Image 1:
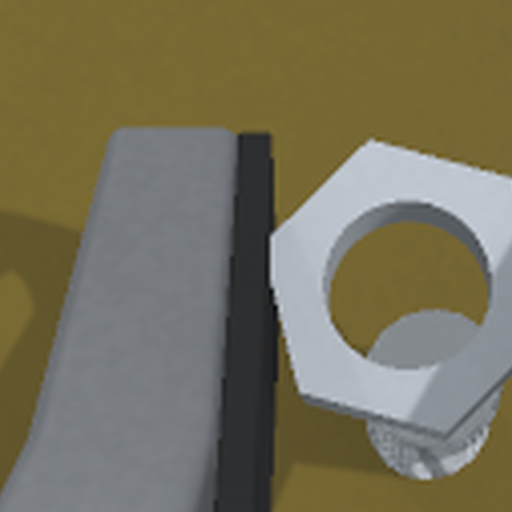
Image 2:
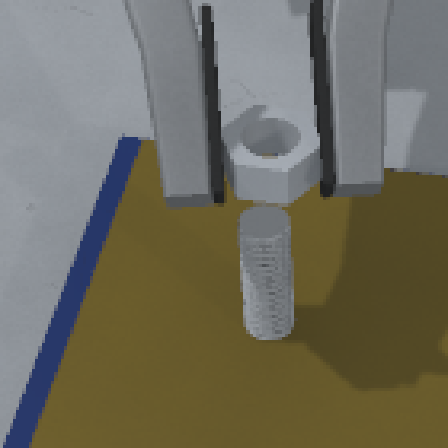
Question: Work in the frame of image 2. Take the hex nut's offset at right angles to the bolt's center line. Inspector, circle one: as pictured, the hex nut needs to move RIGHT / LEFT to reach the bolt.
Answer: Left

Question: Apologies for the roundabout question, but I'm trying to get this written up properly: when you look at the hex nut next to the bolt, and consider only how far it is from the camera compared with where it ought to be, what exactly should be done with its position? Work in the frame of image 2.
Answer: Move it farther from the camera
